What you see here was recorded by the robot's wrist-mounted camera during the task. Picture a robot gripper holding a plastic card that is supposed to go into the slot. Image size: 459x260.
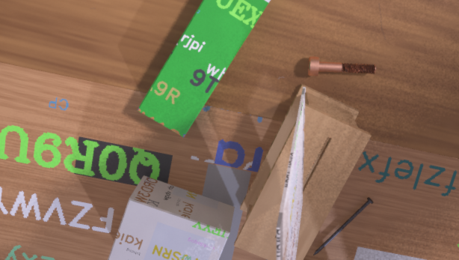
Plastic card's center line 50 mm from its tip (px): x=291, y=224
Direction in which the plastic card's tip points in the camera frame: [0.09, -0.37, 0.92]
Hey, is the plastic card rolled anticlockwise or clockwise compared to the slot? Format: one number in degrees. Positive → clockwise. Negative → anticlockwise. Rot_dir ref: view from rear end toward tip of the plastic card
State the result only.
-25
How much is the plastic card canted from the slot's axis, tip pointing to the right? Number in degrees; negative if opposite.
+7
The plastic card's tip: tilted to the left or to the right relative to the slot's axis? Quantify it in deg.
Right, 7°
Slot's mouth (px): x=302, y=189
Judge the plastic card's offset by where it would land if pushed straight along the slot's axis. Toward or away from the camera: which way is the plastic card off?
Toward the camera
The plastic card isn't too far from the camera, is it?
No, it isn't.
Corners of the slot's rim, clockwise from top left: x=327, y=138, x=330, y=139, x=278, y=237, x=275, y=236
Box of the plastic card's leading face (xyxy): [300, 89, 305, 199]
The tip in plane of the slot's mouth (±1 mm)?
No
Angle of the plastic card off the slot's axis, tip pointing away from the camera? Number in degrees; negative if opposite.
-7
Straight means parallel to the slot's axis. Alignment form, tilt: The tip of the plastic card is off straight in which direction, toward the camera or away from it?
The tip is off straight by 7° toward the camera.
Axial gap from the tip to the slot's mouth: 14.4 mm
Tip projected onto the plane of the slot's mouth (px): x=301, y=134
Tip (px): x=302, y=147
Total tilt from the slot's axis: 10°
